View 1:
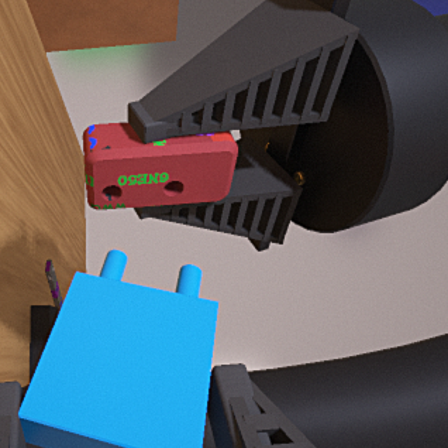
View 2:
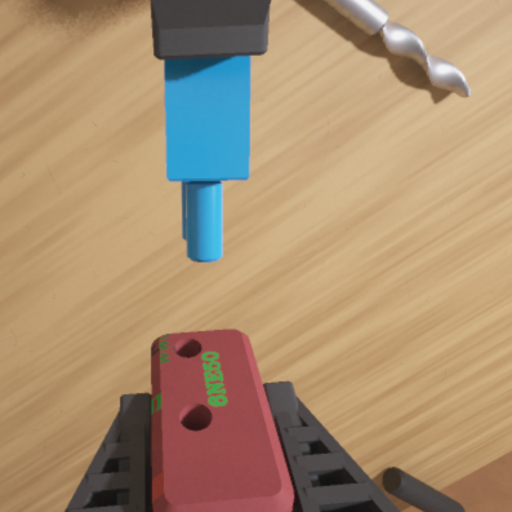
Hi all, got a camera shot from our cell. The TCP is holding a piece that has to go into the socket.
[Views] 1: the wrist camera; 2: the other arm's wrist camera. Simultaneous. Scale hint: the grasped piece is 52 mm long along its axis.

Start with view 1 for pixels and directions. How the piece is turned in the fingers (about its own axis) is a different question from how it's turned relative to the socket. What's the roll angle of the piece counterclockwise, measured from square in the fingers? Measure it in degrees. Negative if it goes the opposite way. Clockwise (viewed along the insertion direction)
0
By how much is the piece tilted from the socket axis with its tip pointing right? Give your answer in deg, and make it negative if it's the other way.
19
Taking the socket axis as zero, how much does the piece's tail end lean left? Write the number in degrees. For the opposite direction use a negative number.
19
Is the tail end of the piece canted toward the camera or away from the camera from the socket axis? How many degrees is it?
Toward, 7°
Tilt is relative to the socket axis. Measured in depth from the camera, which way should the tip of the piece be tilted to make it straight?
Toward the camera
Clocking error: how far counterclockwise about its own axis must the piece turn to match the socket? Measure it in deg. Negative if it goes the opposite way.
1
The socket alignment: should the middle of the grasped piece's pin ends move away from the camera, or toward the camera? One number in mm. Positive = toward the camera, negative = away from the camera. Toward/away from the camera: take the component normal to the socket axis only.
-3.0
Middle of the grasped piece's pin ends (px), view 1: (153, 263)
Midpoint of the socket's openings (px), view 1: (142, 191)
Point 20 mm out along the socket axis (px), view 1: (152, 235)
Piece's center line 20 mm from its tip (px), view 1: (138, 322)
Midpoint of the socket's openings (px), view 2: (191, 379)
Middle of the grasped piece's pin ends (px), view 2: (199, 248)
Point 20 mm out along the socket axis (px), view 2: (188, 308)
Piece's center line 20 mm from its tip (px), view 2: (198, 139)
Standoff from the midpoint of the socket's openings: 32.5 mm
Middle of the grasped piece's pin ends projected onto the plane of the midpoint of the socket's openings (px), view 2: (202, 371)
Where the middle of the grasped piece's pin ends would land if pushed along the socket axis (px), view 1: (137, 185)
